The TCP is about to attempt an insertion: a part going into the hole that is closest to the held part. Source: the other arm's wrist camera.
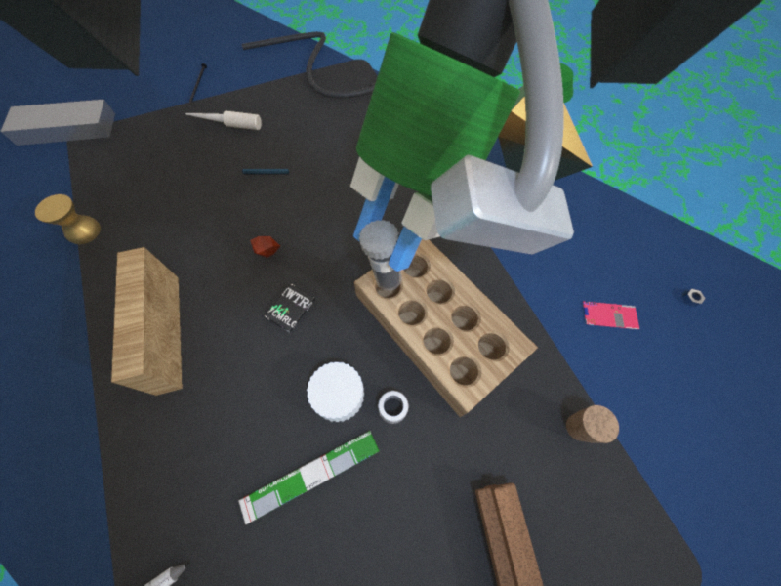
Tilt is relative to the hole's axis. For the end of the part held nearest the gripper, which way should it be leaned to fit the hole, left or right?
right

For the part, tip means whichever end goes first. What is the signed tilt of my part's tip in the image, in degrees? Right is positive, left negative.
7.4°
